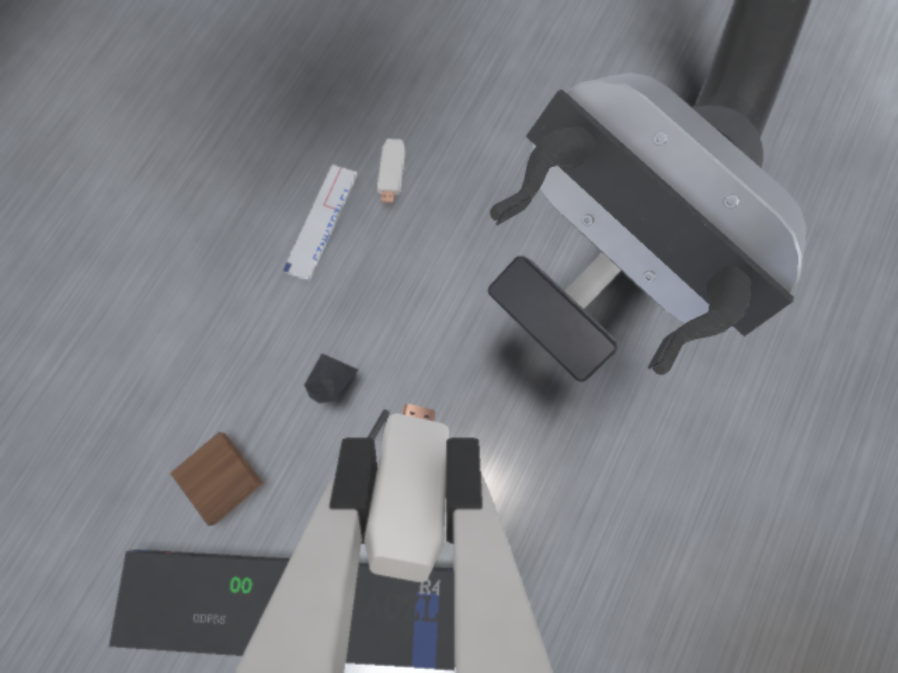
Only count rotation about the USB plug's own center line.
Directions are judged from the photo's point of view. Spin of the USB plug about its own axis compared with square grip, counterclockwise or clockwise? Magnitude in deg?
15° clockwise

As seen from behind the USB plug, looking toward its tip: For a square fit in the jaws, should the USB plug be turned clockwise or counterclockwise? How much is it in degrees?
15° counterclockwise
